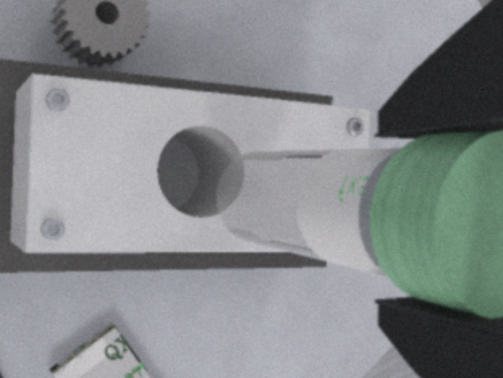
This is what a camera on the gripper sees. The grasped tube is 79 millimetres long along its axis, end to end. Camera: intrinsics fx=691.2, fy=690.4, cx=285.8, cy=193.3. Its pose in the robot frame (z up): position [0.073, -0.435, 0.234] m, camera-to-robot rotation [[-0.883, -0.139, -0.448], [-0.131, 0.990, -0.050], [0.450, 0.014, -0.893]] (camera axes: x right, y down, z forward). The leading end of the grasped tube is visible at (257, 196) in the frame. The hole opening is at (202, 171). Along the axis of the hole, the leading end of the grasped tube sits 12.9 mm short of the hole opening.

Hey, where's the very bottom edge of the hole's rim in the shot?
(202, 217)
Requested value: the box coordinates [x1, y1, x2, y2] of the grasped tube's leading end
[219, 155, 292, 237]
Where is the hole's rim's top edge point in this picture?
(202, 125)
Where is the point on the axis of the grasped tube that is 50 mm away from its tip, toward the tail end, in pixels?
(381, 210)
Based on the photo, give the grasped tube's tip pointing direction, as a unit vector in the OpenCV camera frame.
[-0.48, -0.05, 0.88]
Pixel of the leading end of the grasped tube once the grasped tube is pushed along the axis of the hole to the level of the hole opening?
(236, 195)
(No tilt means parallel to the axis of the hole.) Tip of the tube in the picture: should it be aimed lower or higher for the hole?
lower
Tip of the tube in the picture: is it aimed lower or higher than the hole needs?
higher
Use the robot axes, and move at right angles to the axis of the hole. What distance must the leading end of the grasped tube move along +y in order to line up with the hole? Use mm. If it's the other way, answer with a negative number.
-4.7
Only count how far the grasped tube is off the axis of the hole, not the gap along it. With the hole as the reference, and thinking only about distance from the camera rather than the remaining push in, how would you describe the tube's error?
Further from the camera than the target
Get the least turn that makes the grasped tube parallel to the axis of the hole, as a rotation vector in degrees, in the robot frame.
[2, 2, 0]
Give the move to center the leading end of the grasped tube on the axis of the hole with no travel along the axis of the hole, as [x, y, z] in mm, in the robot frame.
[10.0, -4.7, 0.0]
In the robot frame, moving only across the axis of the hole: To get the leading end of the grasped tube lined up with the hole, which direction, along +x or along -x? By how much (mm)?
+x, 10.0 mm
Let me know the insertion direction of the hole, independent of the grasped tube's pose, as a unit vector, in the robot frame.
[0.00, 0.00, -1.00]
